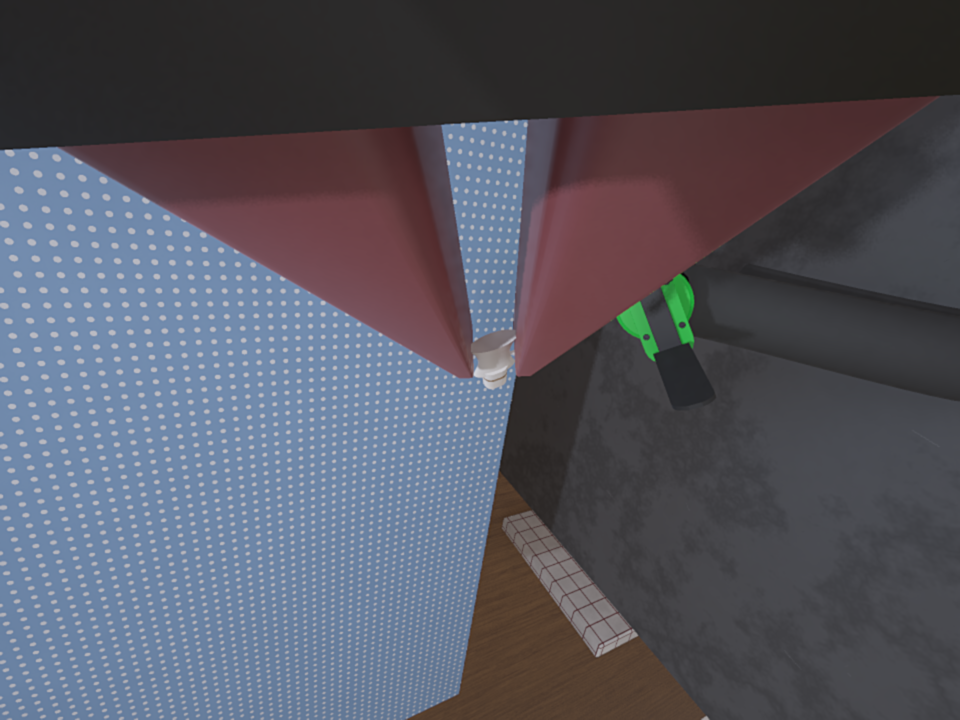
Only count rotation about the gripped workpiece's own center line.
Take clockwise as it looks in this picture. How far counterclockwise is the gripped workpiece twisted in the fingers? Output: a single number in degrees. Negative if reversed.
+18

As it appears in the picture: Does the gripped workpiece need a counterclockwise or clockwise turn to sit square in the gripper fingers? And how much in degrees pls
18 deg clockwise

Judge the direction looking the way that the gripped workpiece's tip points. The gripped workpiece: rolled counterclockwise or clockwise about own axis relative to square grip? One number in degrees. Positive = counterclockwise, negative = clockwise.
+18
